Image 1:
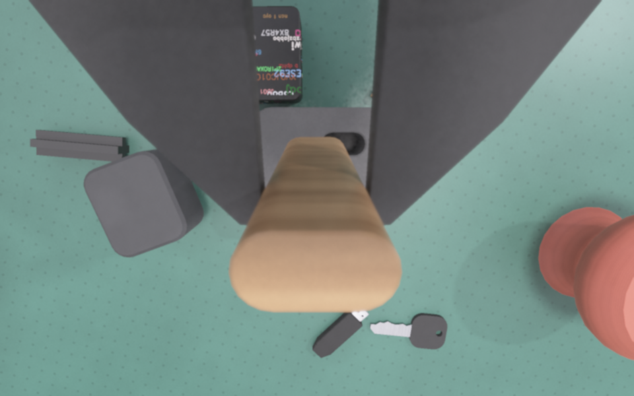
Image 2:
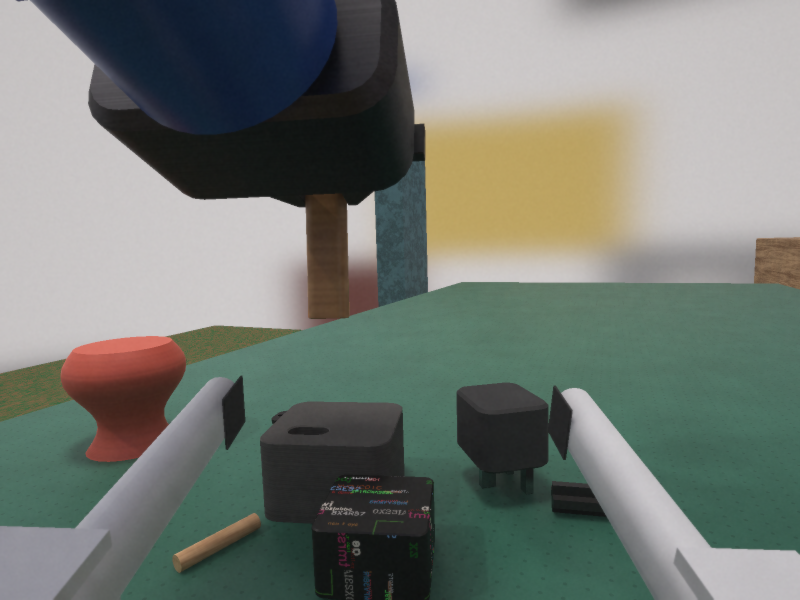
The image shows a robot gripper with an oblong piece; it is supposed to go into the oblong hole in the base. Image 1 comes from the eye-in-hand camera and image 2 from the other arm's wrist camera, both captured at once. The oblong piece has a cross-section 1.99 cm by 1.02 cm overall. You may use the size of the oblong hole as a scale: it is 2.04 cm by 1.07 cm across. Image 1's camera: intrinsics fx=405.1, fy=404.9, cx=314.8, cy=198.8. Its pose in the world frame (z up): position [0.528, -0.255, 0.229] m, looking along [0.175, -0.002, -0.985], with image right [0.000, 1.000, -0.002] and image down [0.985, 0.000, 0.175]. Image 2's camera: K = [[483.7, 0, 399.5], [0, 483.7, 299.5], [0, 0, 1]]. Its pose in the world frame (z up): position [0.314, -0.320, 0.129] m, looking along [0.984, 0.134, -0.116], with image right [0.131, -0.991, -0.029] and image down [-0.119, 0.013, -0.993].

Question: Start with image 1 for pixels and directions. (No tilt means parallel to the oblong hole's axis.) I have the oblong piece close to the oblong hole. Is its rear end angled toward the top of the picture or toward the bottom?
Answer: Bottom
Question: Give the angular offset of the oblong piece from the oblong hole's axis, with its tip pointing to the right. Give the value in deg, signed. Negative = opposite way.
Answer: 0
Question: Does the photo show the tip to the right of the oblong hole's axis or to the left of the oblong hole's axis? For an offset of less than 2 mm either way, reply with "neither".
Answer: Left
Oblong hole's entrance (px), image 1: [343, 144]
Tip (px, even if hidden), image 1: [315, 152]
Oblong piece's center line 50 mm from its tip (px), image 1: [315, 188]
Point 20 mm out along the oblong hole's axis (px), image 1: [346, 146]
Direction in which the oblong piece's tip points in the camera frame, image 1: [0.00, -0.27, 0.96]
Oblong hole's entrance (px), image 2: [308, 429]
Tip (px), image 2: [328, 318]
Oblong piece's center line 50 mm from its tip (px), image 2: [326, 213]
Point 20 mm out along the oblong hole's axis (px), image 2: [306, 390]
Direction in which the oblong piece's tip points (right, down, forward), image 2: [0.02, 1.00, 0.02]
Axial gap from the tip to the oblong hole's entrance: 56 mm
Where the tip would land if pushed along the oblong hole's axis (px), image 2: [334, 430]
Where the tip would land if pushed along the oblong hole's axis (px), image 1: [315, 145]
